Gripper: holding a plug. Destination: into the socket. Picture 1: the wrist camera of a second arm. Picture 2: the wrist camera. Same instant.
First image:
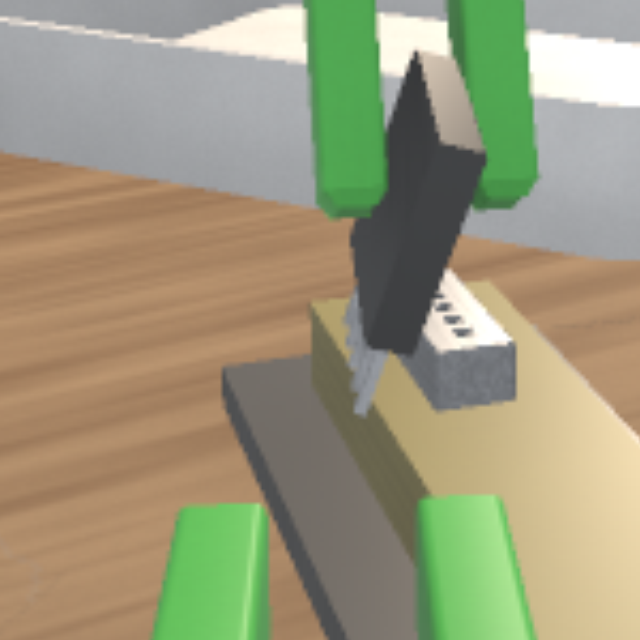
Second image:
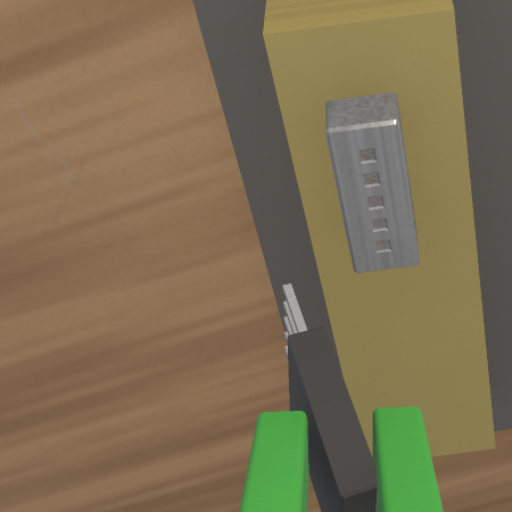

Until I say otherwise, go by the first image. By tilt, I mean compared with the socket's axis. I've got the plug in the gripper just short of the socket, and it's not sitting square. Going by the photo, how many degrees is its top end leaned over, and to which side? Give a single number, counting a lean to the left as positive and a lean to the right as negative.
-18.1°
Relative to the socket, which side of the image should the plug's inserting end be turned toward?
Right
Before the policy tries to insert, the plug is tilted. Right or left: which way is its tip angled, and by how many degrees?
Left, 18.1 degrees
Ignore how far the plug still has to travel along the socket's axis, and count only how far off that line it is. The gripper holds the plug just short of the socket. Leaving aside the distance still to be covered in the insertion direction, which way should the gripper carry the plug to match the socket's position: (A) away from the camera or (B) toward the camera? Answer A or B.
A
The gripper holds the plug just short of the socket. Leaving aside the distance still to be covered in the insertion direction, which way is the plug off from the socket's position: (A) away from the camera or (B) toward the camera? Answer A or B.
B
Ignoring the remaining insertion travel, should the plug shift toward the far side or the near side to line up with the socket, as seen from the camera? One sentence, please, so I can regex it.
It should shift toward the far side.
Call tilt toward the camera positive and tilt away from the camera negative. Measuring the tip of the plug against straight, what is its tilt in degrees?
-10.0°
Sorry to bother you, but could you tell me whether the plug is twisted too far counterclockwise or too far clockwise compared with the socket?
Clockwise
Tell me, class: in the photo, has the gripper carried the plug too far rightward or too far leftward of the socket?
It has carried it too far leftward.
